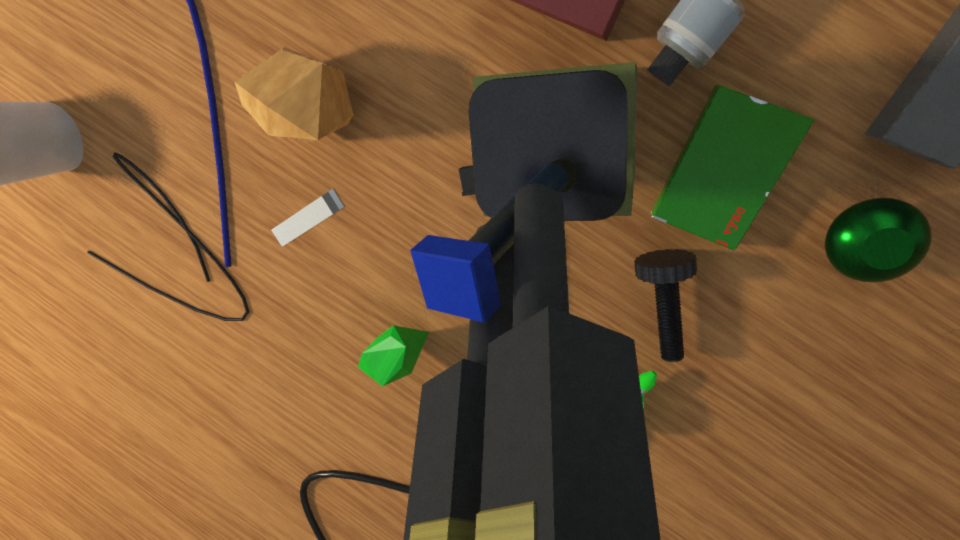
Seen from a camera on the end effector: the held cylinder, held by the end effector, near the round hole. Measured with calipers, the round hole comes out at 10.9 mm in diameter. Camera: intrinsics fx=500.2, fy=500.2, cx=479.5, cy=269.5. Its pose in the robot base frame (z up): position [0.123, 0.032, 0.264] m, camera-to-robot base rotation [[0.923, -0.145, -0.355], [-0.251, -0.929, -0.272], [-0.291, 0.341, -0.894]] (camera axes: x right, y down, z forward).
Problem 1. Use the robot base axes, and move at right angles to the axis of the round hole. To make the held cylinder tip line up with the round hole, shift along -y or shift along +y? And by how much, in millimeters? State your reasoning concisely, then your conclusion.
Move right ≈ 1.3 mm, along [0.97, -0.26, 0.00]
Move toward the bottom of the picture ≈ 0.6 mm, along [-0.26, -0.97, 0.00]
y: 1.3 × -0.26 + 0.6 × -0.97 = -0.9 mm
Final answer: -y, 0.9 mm

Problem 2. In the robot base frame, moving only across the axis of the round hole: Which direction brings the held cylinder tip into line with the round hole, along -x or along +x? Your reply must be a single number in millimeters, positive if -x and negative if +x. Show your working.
Move right ≈ 1.3 mm, along [0.97, -0.26, 0.00]
Move toward the bottom of the picture ≈ 0.6 mm, along [-0.26, -0.97, 0.00]
x: 1.3 × 0.97 + 0.6 × -0.26 = 1.1 mm
Final answer: -1.1

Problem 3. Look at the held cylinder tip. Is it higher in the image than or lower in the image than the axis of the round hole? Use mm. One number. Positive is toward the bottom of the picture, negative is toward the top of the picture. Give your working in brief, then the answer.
Tip at [556, 175], round hole at [561, 175]
Gap along the axis ≈ 2.7 mm
Pushed straight in, it lands at [557, 173]
Its miss has a component of 1.7 px toward the top of the picture
Scale that way ≈ 3.04 px/mm
Offset = 1.7 / 3.04 = 0.6 mm
Final answer: -0.6

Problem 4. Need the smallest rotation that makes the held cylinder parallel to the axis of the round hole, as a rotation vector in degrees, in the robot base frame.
[-11, 18, 0]

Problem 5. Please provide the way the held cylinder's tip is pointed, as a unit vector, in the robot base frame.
[0.31, 0.19, -0.93]

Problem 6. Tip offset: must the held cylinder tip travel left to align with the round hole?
no

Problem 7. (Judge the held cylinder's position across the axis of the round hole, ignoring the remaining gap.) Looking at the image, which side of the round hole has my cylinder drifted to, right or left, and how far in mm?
Left, 1.3 mm

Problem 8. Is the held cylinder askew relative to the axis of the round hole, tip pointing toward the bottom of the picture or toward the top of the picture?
up

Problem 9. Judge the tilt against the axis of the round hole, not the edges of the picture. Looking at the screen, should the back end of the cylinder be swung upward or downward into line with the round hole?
upward

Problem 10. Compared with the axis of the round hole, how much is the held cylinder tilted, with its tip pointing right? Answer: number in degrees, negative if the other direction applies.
14

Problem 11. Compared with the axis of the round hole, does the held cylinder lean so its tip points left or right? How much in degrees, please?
right, 14 deg

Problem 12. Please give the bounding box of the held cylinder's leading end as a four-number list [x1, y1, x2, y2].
[546, 165, 566, 185]

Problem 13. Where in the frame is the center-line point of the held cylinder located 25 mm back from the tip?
[521, 210]

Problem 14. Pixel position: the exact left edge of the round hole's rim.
[544, 175]

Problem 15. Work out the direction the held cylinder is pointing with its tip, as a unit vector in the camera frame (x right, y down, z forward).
[0.51, -0.54, 0.67]

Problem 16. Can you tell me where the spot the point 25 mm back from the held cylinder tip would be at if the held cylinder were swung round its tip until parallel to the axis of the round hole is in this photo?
[542, 190]
